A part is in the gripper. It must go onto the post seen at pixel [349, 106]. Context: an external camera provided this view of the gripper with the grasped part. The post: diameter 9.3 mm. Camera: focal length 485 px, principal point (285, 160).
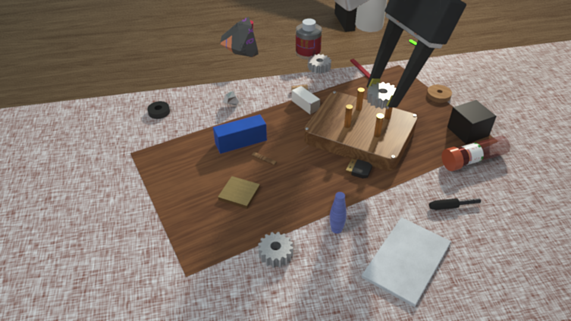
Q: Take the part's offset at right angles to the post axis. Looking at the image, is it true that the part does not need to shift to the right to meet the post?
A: Yes

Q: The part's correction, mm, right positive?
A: -42 mm

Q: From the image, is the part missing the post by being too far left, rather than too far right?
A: No
